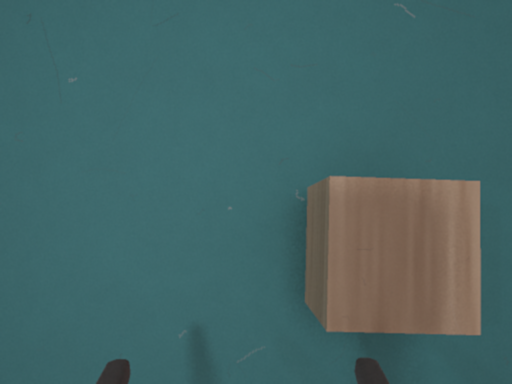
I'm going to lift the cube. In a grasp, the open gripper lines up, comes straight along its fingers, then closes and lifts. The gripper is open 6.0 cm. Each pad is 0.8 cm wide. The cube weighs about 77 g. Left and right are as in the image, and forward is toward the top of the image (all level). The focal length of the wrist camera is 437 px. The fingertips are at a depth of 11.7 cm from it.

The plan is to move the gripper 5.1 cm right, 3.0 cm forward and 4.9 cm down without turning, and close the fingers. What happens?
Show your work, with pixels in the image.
Open fingertips: [298, 244] and [452, 244]
Their height above the table: 2.5 cm
Way in: clear.
The fingers overlap it by 3.0 cm from their tips.
Width at the pads: 5.0 cm
Once gripped, the pads press on it head-on.
Weight: about 77 g
Center of mass: [380, 249]
The pads can hold that.
Answer: It's held firmly, and lifts cleanly.

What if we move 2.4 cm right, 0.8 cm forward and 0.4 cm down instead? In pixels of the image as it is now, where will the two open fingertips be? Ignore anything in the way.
[220, 332] and [435, 331]

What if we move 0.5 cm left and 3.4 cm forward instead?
[115, 239] and [336, 239]

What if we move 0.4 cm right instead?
[146, 367] and [370, 366]

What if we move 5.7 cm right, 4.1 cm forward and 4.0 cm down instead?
[318, 213] and [480, 214]

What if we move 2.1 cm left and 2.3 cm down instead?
[83, 343] and [272, 342]

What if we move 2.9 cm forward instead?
[132, 258] and [353, 258]
